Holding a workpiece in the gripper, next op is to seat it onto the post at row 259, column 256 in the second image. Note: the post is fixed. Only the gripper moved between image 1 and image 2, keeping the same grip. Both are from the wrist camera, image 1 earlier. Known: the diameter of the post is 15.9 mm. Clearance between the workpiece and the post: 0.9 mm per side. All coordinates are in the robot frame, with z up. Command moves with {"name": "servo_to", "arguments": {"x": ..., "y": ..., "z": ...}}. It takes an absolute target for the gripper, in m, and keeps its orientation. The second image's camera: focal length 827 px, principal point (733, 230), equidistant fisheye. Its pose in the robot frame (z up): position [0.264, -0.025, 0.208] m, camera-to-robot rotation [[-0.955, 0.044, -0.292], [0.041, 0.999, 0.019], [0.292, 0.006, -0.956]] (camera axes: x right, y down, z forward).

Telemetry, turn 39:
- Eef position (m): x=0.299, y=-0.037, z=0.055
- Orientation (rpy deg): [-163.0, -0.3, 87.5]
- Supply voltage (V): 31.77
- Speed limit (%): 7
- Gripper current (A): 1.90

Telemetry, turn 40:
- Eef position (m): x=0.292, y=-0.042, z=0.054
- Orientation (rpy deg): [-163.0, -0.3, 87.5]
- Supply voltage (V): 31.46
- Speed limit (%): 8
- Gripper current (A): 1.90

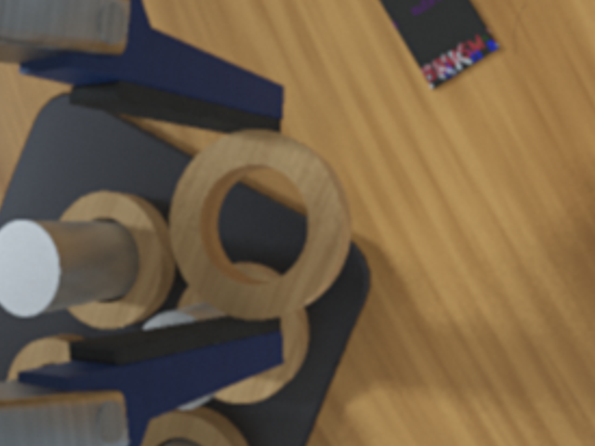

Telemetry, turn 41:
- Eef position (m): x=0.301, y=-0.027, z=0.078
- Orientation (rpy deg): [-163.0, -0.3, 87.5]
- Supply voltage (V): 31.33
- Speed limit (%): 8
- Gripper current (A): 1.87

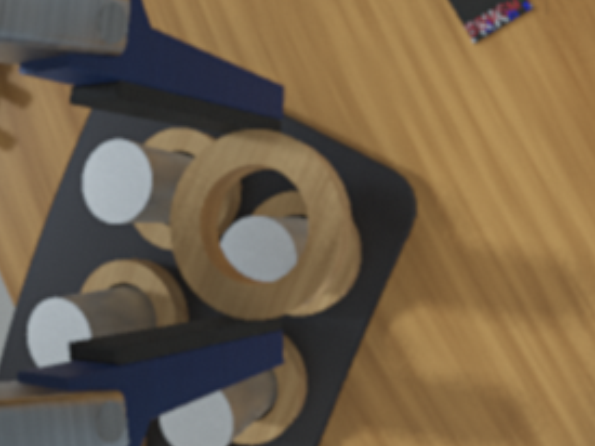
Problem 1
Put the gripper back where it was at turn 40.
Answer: {"name": "servo_to", "arguments": {"x": 0.292, "y": -0.042, "z": 0.054}}
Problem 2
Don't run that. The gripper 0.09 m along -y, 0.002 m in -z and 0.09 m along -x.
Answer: {"name": "servo_to", "arguments": {"x": 0.211, "y": -0.117, "z": 0.076}}
